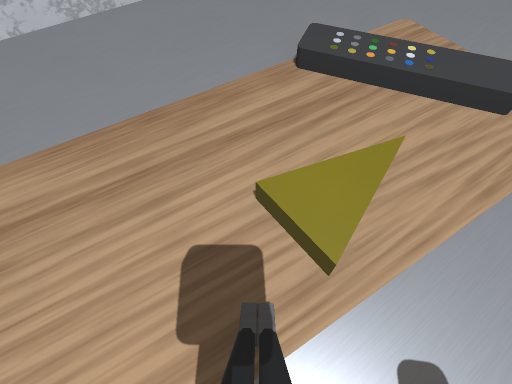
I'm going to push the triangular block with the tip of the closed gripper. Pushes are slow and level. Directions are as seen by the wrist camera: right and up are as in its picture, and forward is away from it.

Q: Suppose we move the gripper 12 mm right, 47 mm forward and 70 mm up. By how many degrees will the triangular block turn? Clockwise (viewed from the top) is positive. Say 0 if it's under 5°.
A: 31

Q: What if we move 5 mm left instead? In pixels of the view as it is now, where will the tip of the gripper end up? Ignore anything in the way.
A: [246, 309]

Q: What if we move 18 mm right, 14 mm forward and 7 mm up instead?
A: [290, 286]

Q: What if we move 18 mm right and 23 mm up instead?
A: [293, 262]
